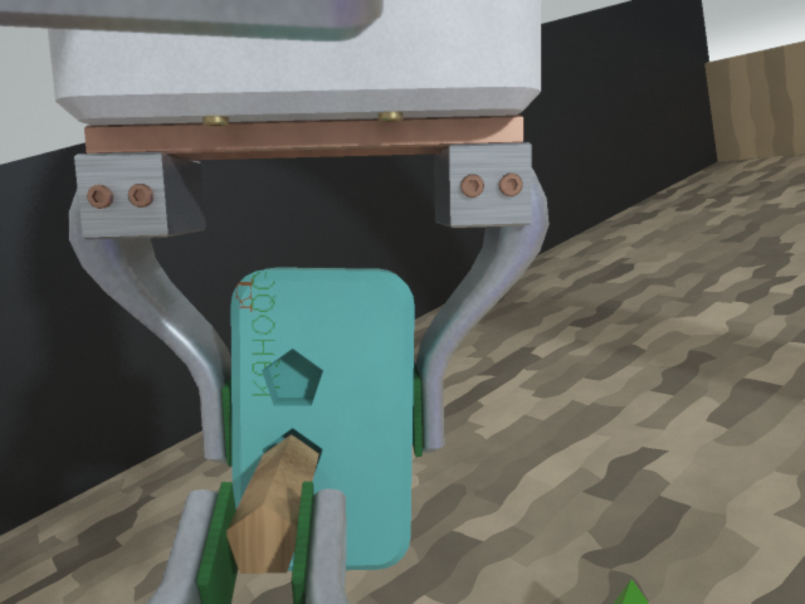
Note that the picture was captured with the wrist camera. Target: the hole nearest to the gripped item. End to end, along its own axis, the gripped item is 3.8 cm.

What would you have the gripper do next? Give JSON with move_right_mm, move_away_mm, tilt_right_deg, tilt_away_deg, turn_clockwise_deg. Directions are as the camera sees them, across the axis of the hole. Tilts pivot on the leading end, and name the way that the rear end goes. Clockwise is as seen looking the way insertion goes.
{"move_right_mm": 0.0, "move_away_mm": -0.1, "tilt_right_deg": 0, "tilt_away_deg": 0, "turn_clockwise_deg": 0}

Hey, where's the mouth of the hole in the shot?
(292, 459)

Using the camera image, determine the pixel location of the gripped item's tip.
(291, 462)

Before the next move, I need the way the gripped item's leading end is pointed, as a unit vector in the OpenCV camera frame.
[-0.06, -0.09, 0.99]

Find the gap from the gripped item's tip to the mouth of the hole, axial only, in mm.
2 mm

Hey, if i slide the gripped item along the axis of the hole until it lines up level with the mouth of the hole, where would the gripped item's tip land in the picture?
(292, 459)

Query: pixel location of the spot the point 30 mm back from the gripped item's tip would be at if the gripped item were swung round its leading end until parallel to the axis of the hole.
(270, 520)
